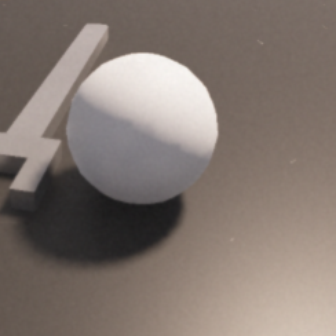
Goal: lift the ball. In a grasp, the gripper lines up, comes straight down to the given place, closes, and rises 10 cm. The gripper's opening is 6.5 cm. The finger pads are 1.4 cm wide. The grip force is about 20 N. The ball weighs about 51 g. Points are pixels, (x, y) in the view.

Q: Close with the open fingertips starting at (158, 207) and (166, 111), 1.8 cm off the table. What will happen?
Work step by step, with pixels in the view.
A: Way in: clear.
The fingers overlap it by 3.7 cm from their tips.
Width at the pads: 5.3 cm
Once gripped, the pads press on it about 10° from head-on.
Weight: about 51 g
Center of mass: (140, 128), 0.9 cm horizontally from the middle of where it's gripped
The pads can hold that.
Answer: It's held firmly, and lifts cleanly.
